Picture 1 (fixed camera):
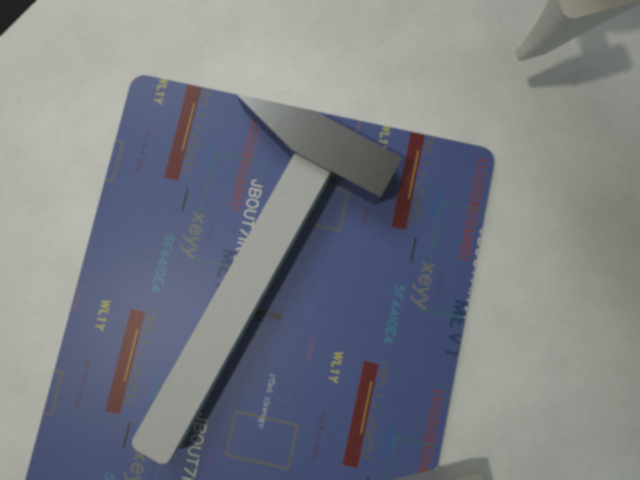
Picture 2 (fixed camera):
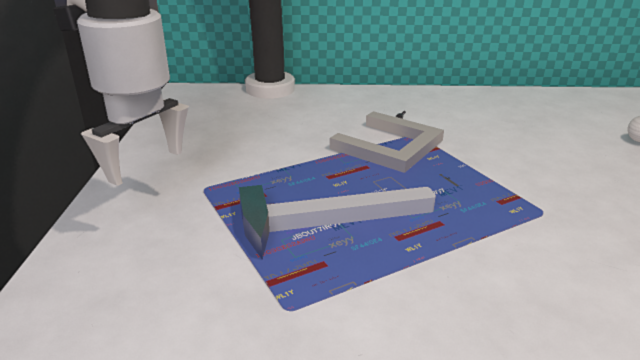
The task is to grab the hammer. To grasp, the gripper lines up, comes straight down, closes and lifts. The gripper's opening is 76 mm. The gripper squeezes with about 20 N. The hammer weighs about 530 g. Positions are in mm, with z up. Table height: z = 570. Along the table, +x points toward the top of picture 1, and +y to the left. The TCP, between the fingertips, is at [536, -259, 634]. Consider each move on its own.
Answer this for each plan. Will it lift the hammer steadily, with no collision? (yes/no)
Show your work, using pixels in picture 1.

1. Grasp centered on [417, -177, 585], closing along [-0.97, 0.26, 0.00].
Open fingertips: [325, 279] and [357, 160]
Their height above the table: 15 mm
Way in: a finger hits the hammer at [369, 155].
Answer: no

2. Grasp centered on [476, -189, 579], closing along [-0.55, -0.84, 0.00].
Open fingertips: [310, 97] and [410, 160]
Their height above the table: 9 mm
Way in: clear.
The fingers overlap it by 17 mm from their tips.
They meet a corner or a slope.
That's too steep for friction to hold.
Answer: no
